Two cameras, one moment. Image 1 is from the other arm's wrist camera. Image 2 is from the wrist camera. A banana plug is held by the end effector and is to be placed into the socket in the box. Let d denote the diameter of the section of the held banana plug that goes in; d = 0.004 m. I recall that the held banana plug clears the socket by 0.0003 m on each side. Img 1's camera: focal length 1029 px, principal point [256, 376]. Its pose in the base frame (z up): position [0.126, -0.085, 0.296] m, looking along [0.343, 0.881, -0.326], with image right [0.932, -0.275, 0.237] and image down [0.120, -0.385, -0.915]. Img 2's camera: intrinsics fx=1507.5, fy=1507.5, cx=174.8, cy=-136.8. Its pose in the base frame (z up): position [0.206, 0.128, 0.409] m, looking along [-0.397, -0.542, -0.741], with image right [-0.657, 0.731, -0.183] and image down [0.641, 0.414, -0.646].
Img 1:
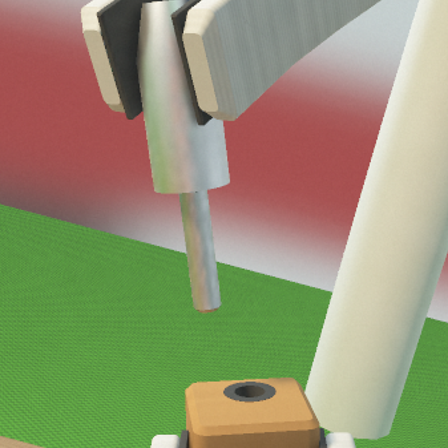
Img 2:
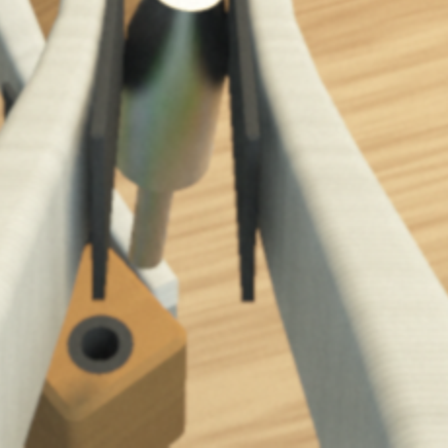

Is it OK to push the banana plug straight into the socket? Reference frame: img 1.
No. Swing the banana plug's rear end 6 degrees right, pivoting on its tip. Shift the banana plug 6.0 mm right. Then slide it straight in.

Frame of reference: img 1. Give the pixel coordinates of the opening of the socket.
[249, 391]

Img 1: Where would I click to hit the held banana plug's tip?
[208, 310]

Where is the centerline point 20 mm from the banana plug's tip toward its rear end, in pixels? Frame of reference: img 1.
[190, 171]

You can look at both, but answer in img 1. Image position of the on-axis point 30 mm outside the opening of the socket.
[248, 190]

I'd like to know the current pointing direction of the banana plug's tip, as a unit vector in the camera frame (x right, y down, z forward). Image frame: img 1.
[0.11, 0.93, 0.34]

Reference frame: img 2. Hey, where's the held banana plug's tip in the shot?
[144, 258]

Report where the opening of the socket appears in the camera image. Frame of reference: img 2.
[100, 344]

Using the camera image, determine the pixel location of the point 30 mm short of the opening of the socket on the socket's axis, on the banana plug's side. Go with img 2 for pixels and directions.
[93, 182]

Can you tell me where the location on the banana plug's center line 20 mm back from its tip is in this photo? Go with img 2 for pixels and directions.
[163, 140]

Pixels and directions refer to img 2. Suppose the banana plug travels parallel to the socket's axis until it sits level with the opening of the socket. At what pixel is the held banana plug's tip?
[145, 322]

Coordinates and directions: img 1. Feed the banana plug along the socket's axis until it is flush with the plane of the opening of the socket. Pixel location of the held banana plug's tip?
[209, 391]
